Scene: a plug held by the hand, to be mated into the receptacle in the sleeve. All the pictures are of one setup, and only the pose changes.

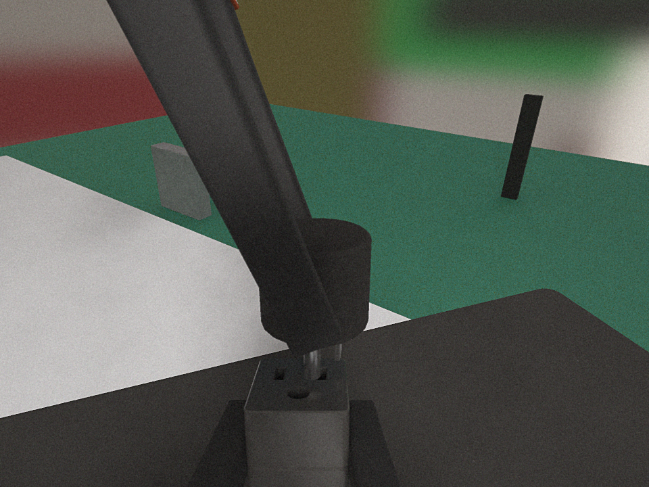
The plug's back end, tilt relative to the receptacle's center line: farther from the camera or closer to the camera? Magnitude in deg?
Closer, 9°
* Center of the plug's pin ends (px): [315, 363]
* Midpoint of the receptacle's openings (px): [299, 381]
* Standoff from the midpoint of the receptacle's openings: 3 mm

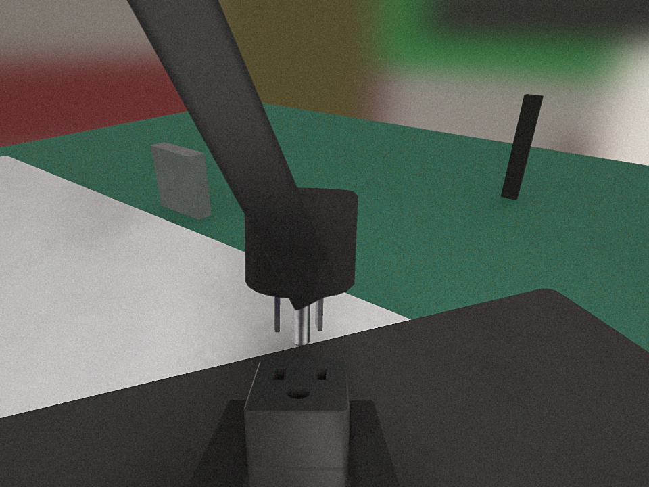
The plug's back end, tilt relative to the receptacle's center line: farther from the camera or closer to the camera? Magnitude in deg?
Farther, 1°
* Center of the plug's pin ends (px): [299, 334]
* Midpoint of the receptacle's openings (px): [299, 381]
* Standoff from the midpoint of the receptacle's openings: 14 mm

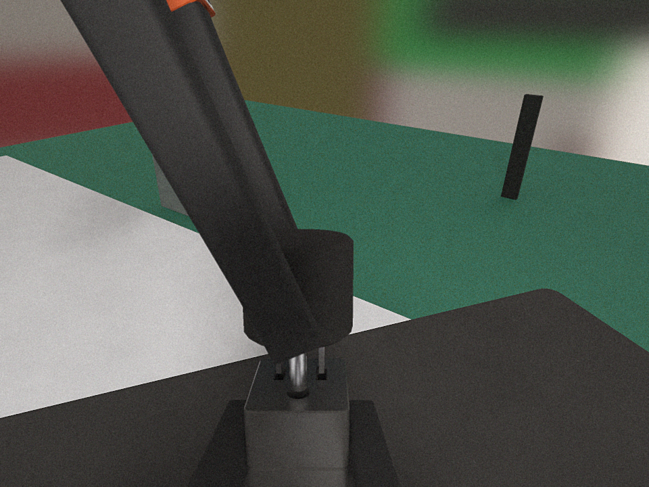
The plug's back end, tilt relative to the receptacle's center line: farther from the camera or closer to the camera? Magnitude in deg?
0°
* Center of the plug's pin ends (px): [299, 378]
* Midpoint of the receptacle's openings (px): [299, 381]
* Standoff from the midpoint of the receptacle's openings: 1 mm

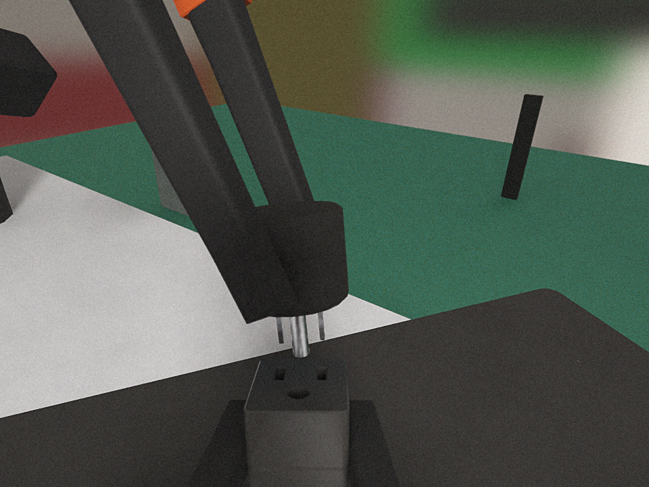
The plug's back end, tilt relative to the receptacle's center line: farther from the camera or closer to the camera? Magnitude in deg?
Closer, 2°
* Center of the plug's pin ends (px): [301, 345]
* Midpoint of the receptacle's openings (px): [299, 381]
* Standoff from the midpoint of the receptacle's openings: 8 mm

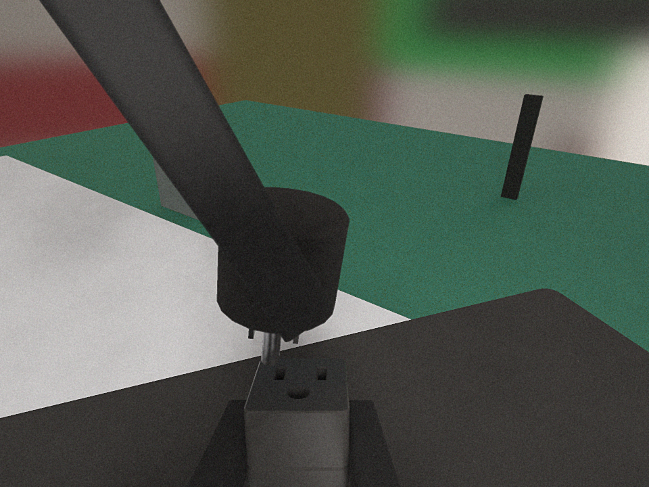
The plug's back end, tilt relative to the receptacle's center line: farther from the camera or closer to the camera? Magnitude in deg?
Closer, 15°
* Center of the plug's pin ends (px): [272, 346]
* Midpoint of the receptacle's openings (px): [299, 381]
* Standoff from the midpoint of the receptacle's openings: 13 mm

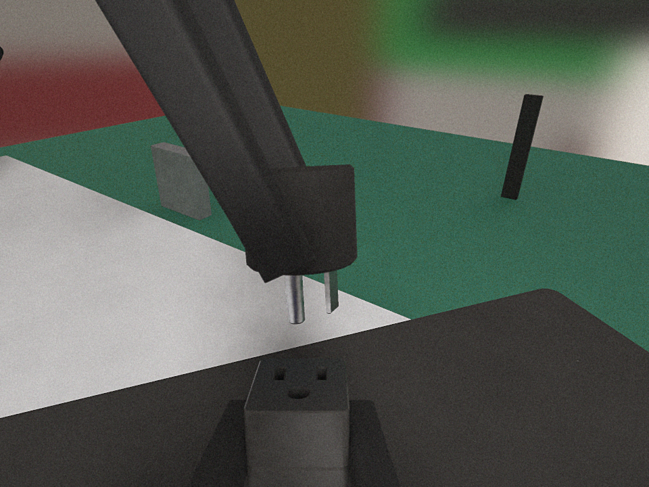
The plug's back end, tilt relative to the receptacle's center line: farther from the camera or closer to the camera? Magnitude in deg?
Farther, 1°
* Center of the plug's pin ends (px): [305, 314]
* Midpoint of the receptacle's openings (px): [299, 381]
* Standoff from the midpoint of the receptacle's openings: 20 mm

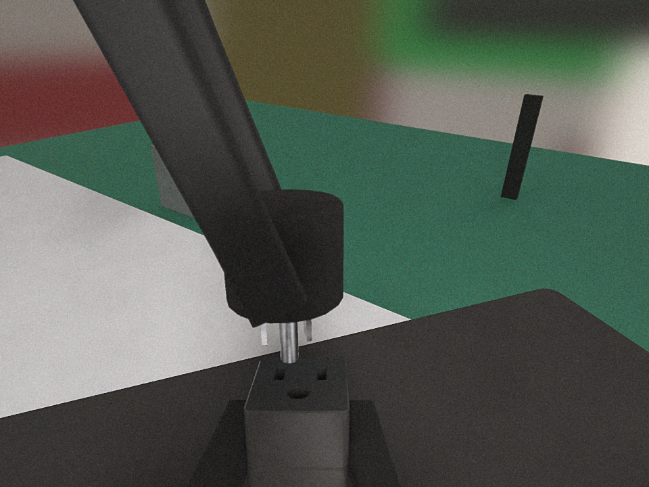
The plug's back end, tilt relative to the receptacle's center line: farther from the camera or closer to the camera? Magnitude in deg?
Closer, 7°
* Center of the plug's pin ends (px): [287, 347]
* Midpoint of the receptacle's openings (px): [299, 381]
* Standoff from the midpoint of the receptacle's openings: 12 mm

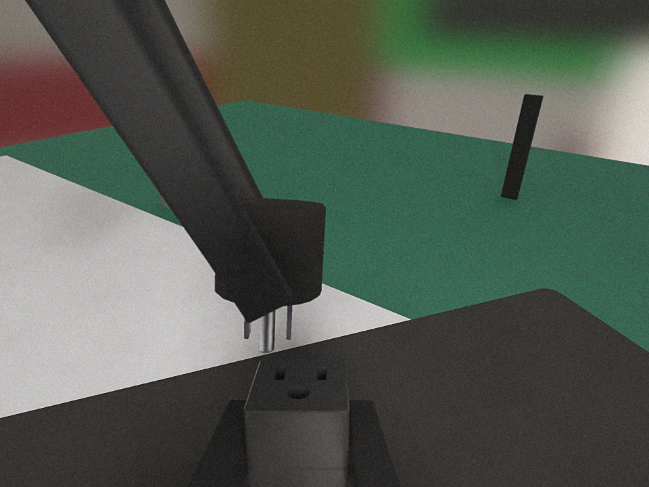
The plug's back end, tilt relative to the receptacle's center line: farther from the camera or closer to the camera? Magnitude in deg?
Farther, 2°
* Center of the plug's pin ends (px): [267, 342]
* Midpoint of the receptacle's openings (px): [299, 381]
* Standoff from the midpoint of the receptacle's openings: 11 mm
